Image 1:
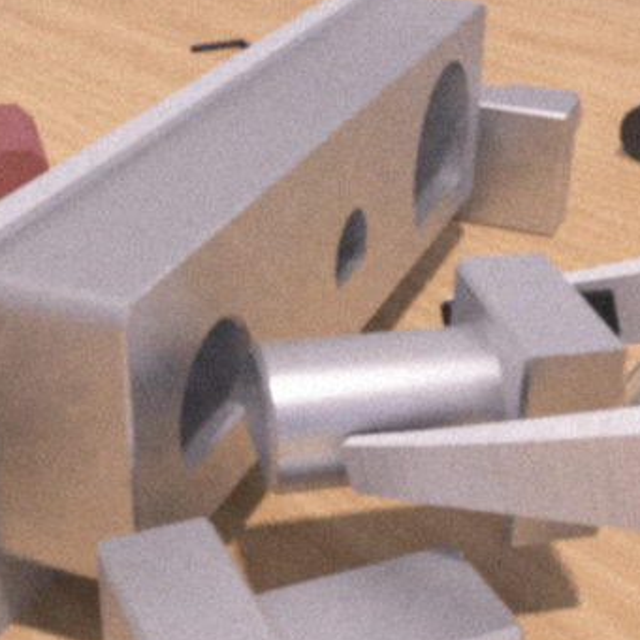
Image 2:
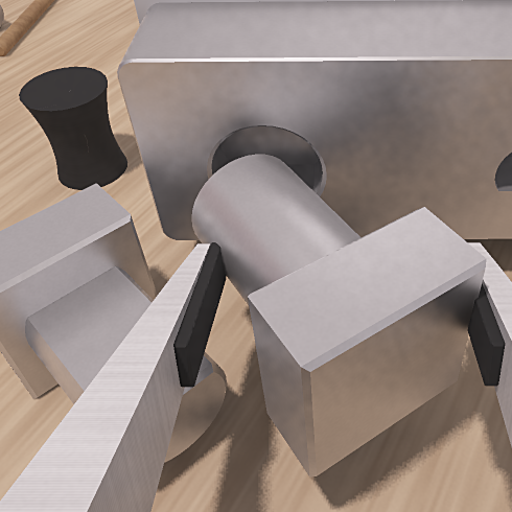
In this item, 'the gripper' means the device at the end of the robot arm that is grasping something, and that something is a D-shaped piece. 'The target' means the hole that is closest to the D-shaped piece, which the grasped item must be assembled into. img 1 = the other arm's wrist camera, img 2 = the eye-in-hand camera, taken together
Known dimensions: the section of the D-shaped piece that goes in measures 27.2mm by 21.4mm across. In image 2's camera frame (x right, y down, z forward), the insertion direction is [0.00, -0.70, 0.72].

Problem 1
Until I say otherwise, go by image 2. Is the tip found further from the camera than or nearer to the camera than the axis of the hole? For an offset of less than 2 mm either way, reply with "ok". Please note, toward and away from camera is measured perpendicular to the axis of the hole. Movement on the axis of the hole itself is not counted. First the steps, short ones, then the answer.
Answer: Image 2: tip at [242, 201], hole at [267, 175]
Image 1: tip at [256, 422], hole at [218, 397]
Let g be the gap along the axis, d the offset away from image 2's camera, and s the offset to the right in image 2
s ≈ -5.0 mm
In image 2 it looks 6.9 mm out along the axis: 0.63 g + 0.77 d + 0.02 s = 6.9
In image 1 it looks 7.3 mm out along the axis: 0.92 g + 0.14 d + 0.35 s = 7.3
Solving: g = 9.7 mm, d = 1.2 mm
Answer: ok
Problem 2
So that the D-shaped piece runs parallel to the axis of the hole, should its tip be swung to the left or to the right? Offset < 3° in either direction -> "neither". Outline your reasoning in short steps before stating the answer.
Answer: Tip at [242, 201]
50 mm back along its center line: [367, 344]
If it were straight, that would be at [211, 385]
The difference has a component of 149.9 px to the right
At about 5.38 px/mm, that's 149.9 / 5.38 = 27.9 mm
Its tail end leans asin(27.9 / 50) = 34° that way, so its tip points to the left
Answer: Right
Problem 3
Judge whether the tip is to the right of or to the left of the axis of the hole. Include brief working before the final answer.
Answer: Tip at [242, 201], hole at [267, 175]
Gap along the axis ≈ 9.7 mm
Pushed straight in, it lands at [246, 175]
Its miss has a component of 20.0 px to the left
Scale that way ≈ 4.02 px/mm
Offset = 20.0 / 4.02 = 5.0 mm
Answer: Left
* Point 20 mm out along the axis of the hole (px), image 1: [323, 420]
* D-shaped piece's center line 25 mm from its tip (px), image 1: [396, 408]
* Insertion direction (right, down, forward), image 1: [-0.94, -0.20, 0.27]
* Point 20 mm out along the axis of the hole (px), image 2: [259, 230]
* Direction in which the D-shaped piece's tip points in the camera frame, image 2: [-0.57, -0.57, 0.59]
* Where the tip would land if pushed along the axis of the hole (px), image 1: [205, 411]
